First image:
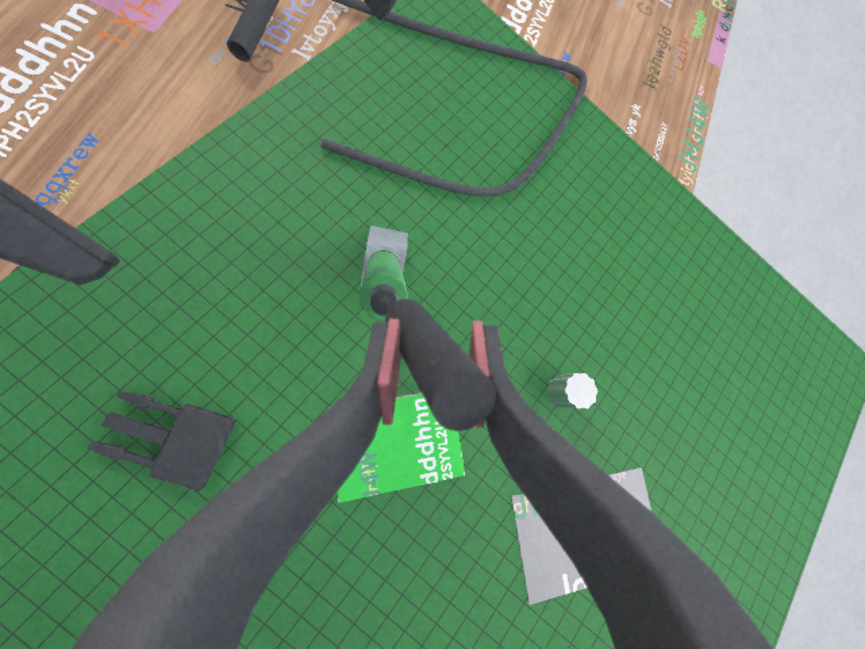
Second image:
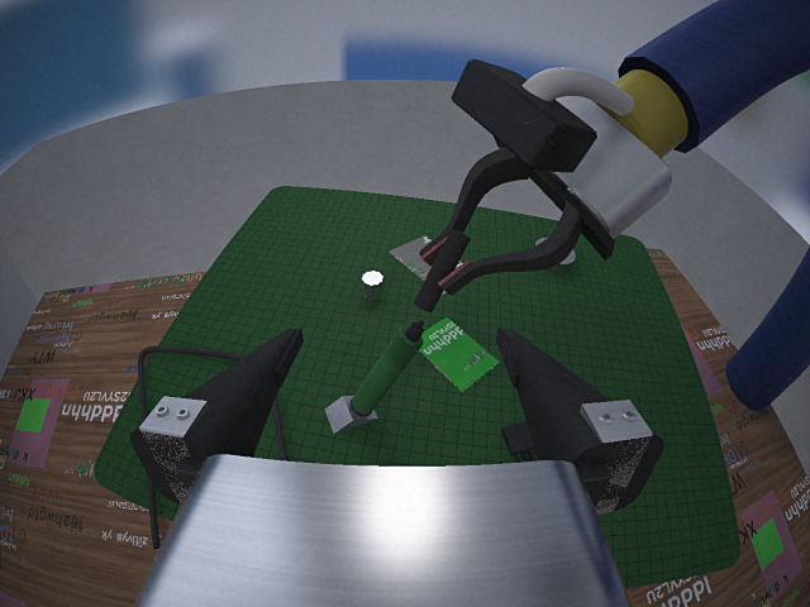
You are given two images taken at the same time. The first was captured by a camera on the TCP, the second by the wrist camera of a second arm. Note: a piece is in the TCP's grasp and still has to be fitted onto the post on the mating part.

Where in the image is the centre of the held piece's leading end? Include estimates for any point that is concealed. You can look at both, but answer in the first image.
(405, 318)
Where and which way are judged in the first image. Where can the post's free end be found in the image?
(383, 306)
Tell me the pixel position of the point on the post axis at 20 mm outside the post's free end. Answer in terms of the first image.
(383, 324)
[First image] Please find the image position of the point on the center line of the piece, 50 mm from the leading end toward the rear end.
(461, 397)
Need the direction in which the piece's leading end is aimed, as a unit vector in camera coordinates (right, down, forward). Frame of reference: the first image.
[-0.29, -0.33, 0.90]
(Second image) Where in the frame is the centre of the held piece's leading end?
(423, 306)
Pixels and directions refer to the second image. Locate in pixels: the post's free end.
(421, 322)
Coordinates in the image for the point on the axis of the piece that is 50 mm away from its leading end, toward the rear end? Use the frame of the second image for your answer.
(459, 236)
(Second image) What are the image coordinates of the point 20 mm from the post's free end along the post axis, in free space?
(438, 298)
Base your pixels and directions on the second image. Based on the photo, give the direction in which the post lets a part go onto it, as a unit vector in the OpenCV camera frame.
[-0.50, 0.73, 0.47]
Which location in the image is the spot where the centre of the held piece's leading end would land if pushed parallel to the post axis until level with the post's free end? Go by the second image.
(417, 314)
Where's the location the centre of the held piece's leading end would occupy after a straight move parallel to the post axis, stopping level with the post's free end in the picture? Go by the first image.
(404, 312)
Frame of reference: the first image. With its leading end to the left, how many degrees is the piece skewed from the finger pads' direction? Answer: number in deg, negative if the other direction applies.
18
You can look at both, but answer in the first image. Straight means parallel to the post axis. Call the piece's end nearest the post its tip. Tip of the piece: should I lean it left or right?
Right.
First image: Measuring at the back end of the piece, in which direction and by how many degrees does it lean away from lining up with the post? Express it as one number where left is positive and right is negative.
-9°
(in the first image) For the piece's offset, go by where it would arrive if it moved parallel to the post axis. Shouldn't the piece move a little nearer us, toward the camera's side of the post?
Yes
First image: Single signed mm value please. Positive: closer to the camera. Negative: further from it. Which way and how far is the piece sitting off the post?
-2.7
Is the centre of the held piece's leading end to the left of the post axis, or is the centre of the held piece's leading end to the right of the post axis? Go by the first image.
Right
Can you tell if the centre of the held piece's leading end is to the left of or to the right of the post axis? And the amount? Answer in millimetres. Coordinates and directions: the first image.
Right, 6.6 mm
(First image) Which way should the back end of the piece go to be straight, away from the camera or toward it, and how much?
Toward the camera, 3 degrees.
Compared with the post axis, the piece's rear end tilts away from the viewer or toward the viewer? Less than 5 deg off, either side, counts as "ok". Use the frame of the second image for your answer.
Away
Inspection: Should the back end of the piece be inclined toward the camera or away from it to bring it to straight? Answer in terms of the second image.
The back end should be inclined 7° toward the camera.
